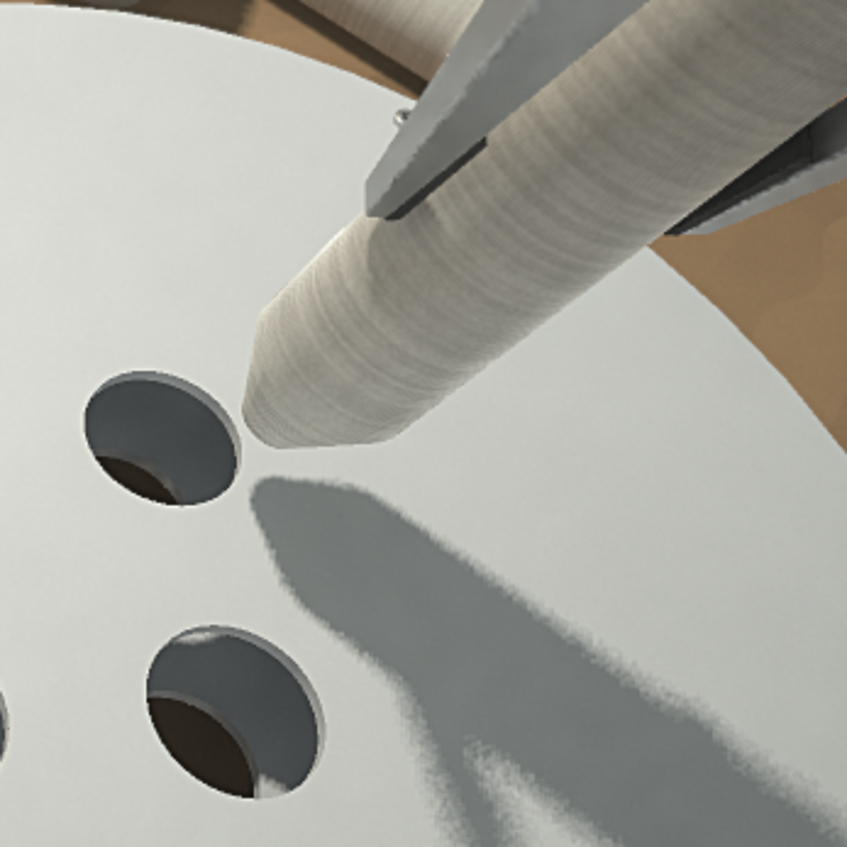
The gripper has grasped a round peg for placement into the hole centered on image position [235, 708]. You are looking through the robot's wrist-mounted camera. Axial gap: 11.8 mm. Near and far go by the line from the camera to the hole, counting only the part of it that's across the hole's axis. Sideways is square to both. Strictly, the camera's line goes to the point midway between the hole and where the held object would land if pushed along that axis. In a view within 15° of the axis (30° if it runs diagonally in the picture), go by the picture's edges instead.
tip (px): (270, 420)
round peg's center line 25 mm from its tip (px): (387, 320)
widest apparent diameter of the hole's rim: 196 px
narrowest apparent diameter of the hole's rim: 153 px
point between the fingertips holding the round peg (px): (528, 211)
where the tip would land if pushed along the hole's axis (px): (239, 465)
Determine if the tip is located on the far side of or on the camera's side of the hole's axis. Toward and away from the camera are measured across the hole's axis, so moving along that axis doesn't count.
far side
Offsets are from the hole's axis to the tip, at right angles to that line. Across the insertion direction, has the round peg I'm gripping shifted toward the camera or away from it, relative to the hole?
It has shifted away from the camera.
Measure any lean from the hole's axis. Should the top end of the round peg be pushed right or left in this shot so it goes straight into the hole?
Left.
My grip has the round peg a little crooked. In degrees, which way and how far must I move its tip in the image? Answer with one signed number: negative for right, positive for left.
-10°
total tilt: 12 degrees
